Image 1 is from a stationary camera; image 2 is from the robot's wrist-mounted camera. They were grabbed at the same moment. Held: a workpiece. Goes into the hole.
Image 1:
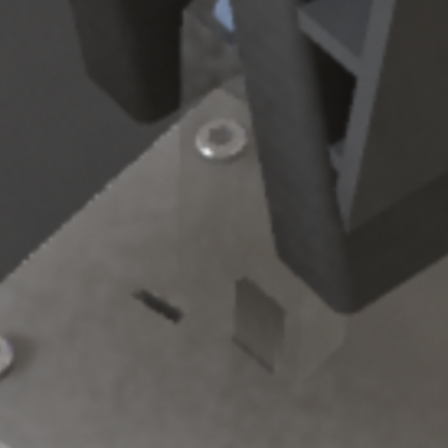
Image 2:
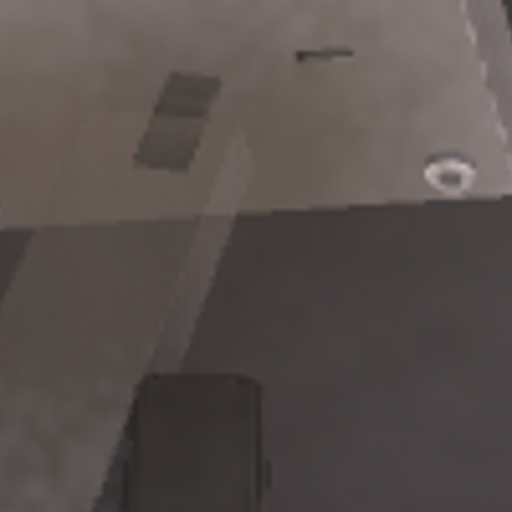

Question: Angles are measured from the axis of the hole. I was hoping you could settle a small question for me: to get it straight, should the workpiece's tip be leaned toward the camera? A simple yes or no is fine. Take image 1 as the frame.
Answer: Yes
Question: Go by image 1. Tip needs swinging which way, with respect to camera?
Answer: Toward the camera.
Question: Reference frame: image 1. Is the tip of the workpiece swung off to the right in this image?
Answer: No.
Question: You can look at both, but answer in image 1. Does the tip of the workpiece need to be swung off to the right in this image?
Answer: Yes.
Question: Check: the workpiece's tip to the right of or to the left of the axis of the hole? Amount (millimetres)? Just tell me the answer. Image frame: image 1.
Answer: 7.3 mm right
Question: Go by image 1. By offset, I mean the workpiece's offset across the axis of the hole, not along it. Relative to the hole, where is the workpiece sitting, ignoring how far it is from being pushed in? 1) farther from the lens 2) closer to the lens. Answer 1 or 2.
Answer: 2
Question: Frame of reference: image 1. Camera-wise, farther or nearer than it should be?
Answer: Nearer
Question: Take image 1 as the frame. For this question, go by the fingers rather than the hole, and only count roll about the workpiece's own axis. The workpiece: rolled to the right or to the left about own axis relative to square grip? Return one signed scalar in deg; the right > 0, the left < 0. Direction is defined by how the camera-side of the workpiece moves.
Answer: +12
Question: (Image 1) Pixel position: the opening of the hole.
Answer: (159, 304)
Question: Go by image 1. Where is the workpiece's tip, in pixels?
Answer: (256, 355)
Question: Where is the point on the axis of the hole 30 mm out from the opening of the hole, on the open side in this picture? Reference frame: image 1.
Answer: (113, 52)
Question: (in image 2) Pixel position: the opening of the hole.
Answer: (322, 55)
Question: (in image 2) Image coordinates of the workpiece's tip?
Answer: (196, 78)
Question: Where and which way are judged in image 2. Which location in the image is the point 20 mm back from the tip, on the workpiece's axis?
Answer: (111, 283)
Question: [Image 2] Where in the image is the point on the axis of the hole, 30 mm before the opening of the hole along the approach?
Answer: (280, 388)
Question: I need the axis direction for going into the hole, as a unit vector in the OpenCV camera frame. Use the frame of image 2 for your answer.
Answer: [0.08, -0.71, 0.70]
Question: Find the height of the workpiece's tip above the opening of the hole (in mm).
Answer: 1.2
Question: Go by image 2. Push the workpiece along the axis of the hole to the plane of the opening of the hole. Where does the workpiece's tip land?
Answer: (198, 67)
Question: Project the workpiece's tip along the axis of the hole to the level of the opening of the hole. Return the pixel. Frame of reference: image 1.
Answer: (258, 364)
